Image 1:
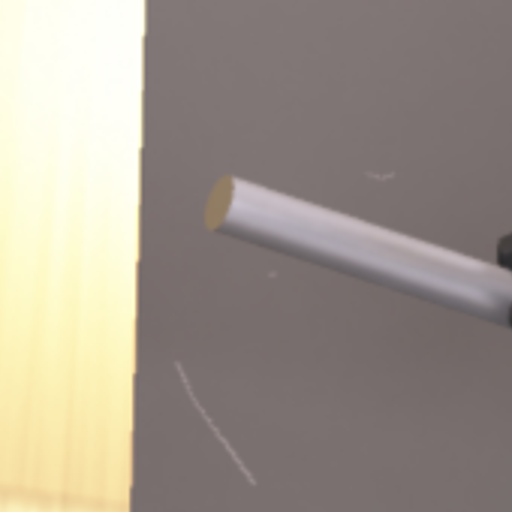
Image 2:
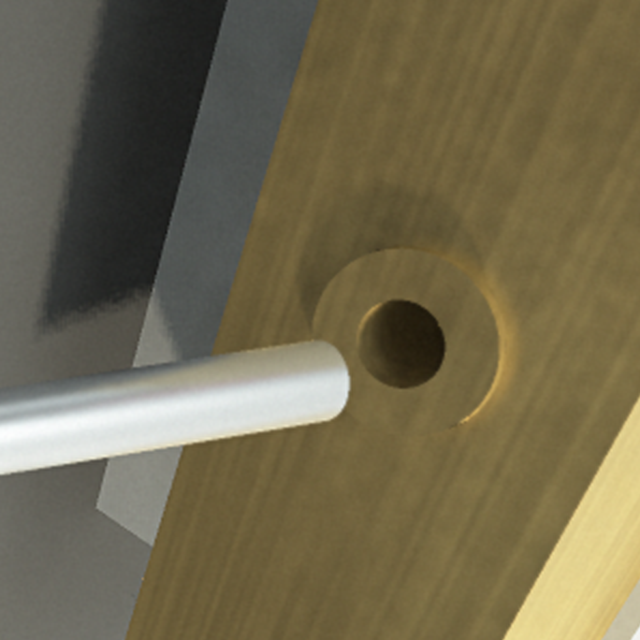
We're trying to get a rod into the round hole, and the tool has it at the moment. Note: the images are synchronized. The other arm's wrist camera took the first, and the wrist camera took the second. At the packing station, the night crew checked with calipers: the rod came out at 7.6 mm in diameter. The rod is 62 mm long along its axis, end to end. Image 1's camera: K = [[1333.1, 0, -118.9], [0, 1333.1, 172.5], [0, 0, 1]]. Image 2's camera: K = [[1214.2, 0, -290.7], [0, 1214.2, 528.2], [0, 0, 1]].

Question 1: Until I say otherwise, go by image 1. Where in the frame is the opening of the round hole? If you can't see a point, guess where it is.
[121, 191]

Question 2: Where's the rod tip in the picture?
[219, 202]

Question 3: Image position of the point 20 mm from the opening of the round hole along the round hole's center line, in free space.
[273, 211]

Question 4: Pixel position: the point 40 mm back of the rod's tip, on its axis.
[480, 290]

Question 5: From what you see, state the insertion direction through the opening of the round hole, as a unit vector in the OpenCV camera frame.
[-0.99, -0.13, 0.07]

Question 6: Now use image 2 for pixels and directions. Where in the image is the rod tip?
[319, 380]

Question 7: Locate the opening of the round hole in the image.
[399, 344]

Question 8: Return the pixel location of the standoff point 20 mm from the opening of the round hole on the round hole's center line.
[267, 399]

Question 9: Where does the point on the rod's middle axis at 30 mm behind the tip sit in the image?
[26, 427]

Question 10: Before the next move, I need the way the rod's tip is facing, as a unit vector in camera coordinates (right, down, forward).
[0.97, -0.16, 0.20]

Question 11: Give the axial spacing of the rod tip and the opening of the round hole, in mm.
12.8 mm

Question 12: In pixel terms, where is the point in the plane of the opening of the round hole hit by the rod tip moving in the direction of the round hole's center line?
[401, 346]

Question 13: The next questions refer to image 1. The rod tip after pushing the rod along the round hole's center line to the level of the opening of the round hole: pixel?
[121, 189]

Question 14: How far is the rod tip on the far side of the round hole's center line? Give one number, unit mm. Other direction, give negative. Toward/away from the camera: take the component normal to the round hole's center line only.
-0.2

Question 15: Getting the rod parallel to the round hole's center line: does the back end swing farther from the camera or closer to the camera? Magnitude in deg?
Closer, 14 deg

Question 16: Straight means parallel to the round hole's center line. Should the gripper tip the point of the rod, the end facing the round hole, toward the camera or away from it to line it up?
Away from it

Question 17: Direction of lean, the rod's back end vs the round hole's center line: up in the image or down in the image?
Down

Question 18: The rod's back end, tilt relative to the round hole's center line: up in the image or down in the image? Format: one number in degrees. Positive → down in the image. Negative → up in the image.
10

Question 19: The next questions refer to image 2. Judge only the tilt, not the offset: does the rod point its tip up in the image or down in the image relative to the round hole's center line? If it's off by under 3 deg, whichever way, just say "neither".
Down

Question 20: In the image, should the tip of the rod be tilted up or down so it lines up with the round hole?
up

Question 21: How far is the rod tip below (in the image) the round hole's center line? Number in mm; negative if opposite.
0.3
